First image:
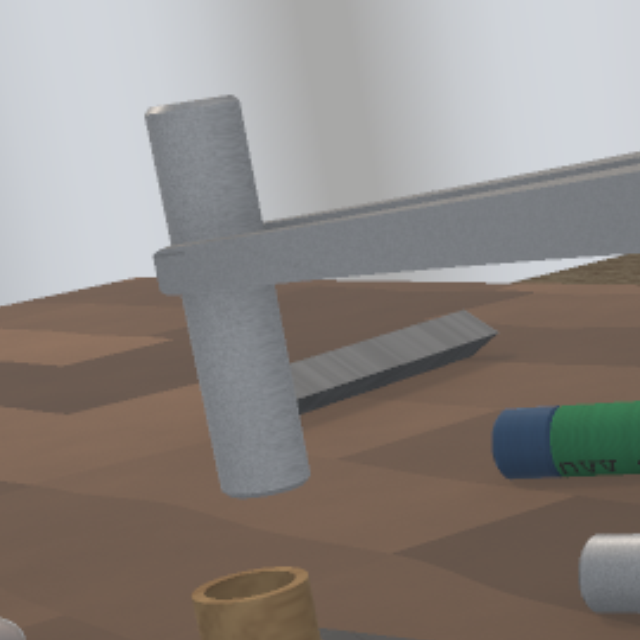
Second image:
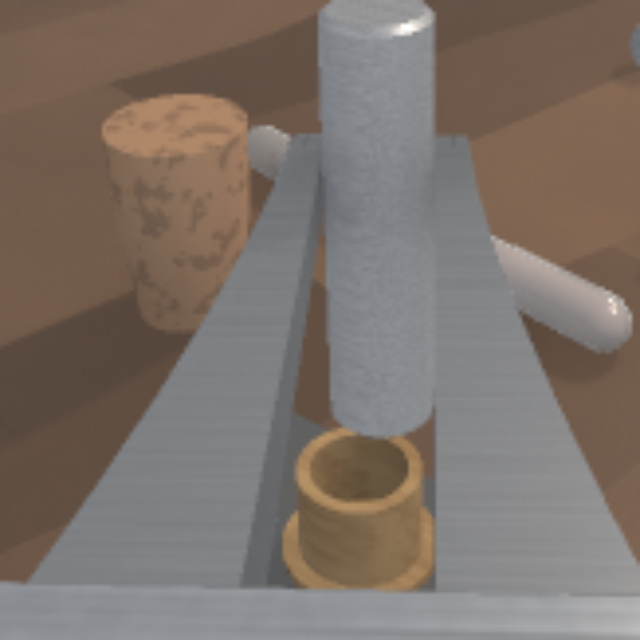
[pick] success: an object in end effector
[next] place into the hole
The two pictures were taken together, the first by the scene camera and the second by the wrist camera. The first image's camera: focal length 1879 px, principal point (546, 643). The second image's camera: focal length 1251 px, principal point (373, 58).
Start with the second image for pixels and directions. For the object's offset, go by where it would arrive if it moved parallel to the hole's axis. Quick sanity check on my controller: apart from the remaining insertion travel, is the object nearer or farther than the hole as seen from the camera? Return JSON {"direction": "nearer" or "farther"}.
{"direction": "nearer"}
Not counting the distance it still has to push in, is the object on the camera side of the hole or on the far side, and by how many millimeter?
On the camera side, 4 mm.
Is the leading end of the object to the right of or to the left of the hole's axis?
Right
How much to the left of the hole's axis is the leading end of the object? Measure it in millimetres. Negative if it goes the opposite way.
-3
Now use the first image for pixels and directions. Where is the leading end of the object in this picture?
(267, 487)
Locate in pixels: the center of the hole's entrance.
(250, 584)
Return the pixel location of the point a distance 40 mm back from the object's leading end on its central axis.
(201, 154)
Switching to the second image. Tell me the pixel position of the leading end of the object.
(382, 408)
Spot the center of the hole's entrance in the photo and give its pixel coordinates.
(359, 467)
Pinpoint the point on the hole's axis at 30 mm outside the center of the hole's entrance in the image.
(353, 239)
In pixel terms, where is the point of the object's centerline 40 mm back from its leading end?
(376, 68)
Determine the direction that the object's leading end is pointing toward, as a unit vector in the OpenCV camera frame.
[0.02, 0.92, 0.38]
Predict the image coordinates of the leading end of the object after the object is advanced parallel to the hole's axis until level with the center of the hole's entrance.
(383, 490)
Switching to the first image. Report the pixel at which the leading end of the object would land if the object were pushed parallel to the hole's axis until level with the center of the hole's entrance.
(284, 574)
